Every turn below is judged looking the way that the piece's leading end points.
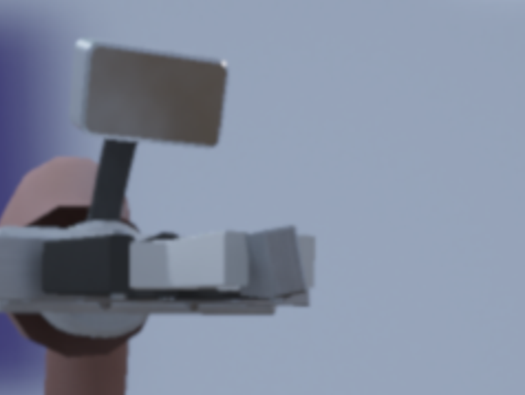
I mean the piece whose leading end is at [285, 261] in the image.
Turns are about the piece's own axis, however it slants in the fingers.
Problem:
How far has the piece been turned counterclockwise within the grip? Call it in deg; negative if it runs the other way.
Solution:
-13
